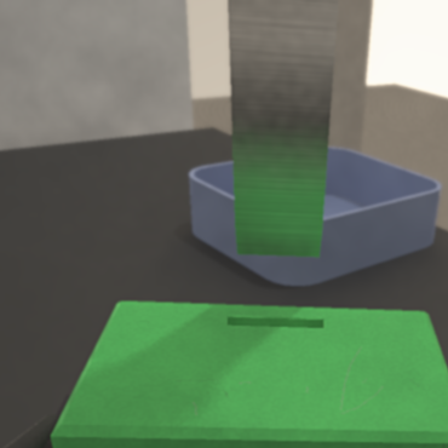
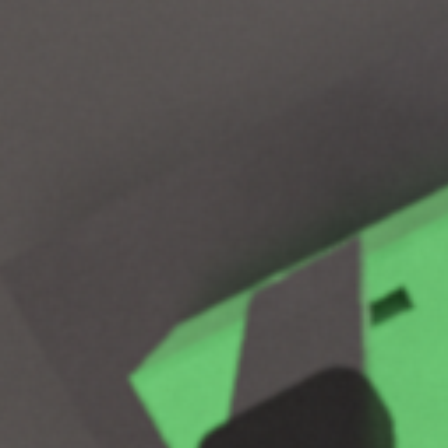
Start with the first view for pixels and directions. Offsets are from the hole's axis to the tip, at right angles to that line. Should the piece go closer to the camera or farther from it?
Closer

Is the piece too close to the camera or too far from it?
Too far

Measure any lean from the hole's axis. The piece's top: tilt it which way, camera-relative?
Away from the camera.
